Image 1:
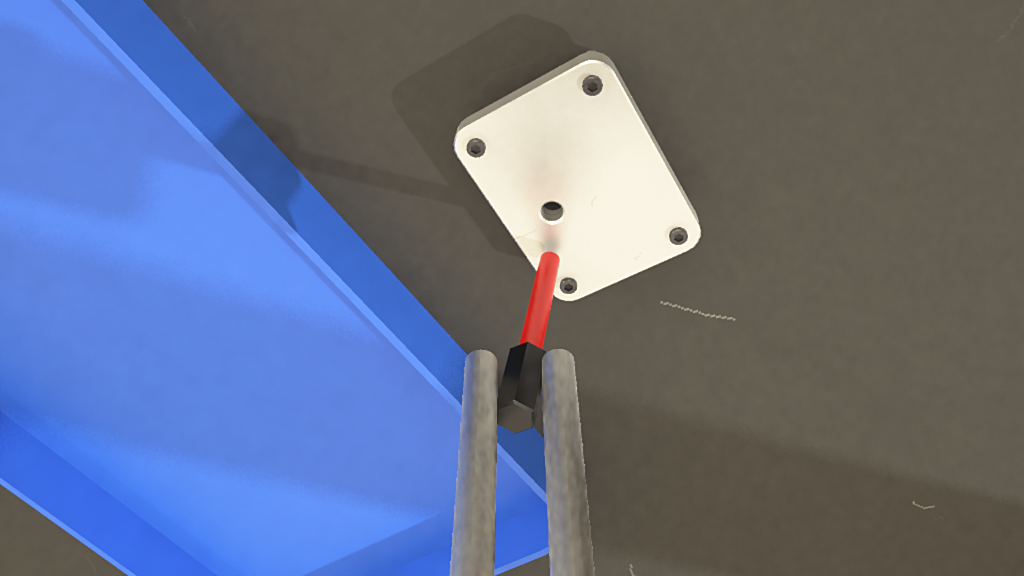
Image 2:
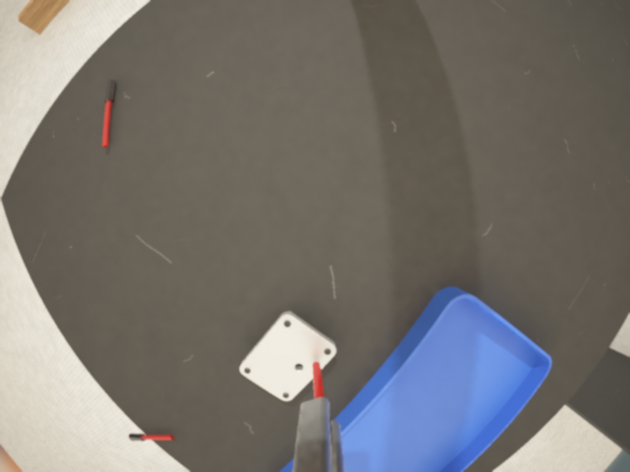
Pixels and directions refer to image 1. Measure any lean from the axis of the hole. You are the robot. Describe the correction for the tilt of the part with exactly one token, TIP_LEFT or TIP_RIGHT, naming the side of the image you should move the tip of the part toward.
TIP_LEFT
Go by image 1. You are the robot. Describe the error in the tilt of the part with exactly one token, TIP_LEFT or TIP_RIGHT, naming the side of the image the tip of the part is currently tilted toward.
TIP_RIGHT
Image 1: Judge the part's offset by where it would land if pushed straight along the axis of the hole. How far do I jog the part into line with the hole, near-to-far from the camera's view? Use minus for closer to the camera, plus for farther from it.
-11.7 mm
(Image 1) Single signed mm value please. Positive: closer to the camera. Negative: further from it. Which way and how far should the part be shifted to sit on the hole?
11.7
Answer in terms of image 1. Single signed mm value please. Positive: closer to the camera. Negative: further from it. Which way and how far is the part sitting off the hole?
-11.7
